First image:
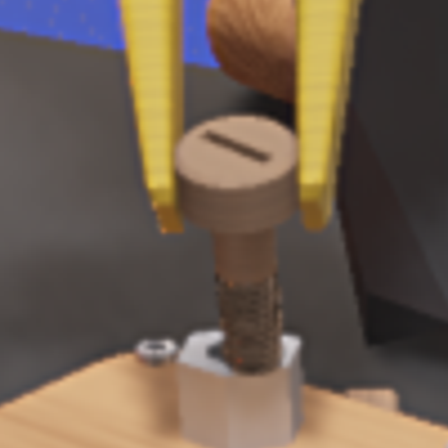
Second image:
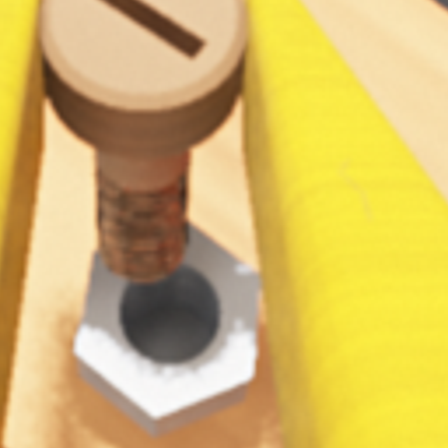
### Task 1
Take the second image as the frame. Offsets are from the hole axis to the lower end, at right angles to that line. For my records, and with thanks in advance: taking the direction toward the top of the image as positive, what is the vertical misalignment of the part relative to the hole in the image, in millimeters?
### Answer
+5.7 mm
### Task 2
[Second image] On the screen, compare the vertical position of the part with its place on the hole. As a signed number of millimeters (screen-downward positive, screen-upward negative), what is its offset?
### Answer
-5.7 mm
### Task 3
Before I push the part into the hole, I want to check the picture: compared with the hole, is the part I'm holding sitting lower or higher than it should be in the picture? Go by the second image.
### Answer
higher
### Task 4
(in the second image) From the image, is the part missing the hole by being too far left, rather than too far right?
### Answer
Yes
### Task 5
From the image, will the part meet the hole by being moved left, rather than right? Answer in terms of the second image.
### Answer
No
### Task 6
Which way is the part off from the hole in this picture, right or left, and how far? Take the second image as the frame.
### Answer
Left, 2.4 mm
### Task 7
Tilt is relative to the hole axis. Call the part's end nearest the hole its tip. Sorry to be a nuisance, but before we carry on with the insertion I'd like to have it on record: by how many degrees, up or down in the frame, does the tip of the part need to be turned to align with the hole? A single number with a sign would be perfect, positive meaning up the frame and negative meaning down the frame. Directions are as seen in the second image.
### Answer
+15.7°
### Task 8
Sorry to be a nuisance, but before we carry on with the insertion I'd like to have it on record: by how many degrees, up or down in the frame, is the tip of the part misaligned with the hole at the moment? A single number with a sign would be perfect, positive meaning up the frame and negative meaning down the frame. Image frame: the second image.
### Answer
-15.7°
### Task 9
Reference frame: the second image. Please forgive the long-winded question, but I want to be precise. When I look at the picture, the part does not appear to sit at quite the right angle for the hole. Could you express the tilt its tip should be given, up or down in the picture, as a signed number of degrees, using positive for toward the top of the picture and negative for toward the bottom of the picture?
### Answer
+15.7°
